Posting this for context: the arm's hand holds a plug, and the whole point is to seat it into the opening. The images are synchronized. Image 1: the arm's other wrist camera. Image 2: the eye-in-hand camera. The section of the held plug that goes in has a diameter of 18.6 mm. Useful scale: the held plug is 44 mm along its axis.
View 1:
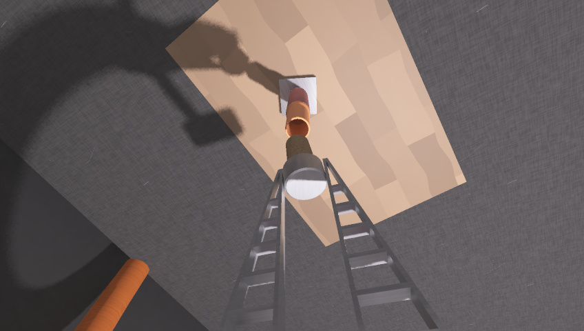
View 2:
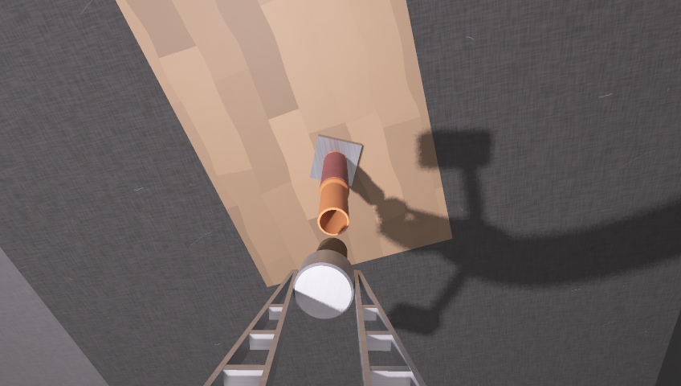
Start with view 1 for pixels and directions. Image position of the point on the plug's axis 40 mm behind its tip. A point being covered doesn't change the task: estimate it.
(305, 180)
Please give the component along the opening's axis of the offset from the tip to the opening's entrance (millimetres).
34.0 mm
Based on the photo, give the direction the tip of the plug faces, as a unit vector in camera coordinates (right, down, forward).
[-0.10, -0.61, 0.79]
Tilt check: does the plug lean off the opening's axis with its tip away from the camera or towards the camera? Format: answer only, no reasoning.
towards
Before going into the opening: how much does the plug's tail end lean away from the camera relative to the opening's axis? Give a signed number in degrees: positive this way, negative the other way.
+11
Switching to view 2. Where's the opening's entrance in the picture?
(333, 222)
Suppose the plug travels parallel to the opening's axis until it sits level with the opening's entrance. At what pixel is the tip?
(333, 222)
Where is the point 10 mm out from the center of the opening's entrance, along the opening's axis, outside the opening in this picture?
(333, 229)
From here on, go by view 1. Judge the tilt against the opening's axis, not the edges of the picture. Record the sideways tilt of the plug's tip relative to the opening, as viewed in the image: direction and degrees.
Left, 8°
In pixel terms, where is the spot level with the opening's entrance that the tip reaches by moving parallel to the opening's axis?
(297, 129)
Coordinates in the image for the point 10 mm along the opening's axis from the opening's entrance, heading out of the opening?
(297, 133)
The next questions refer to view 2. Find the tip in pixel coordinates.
(332, 251)
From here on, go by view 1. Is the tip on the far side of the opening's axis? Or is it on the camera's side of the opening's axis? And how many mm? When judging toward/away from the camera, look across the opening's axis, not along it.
0.0 mm
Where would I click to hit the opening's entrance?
(297, 129)
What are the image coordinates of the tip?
(297, 144)
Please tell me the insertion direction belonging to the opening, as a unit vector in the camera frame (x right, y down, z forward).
[0.03, -0.44, 0.90]
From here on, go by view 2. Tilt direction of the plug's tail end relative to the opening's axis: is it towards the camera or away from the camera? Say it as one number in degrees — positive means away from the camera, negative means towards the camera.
-13
